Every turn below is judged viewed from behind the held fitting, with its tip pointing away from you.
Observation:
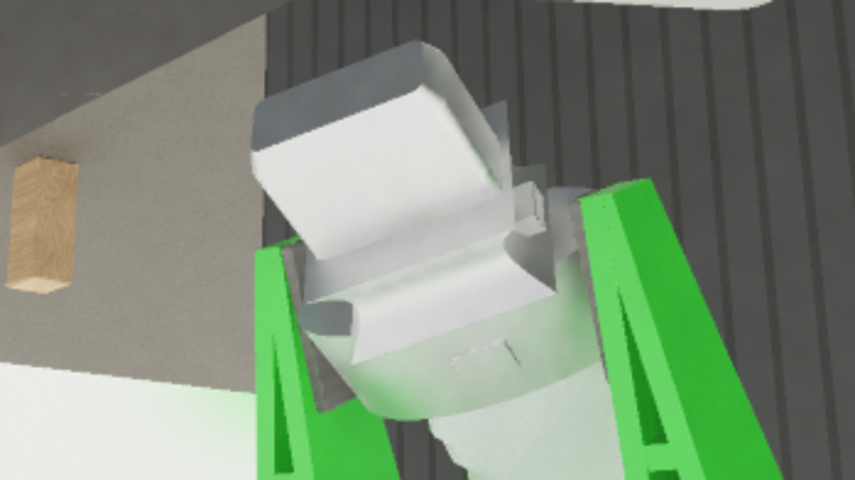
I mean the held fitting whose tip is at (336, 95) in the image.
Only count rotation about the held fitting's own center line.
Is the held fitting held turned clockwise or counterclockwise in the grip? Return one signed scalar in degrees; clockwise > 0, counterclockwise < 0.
18
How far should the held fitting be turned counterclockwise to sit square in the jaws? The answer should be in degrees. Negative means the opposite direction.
18
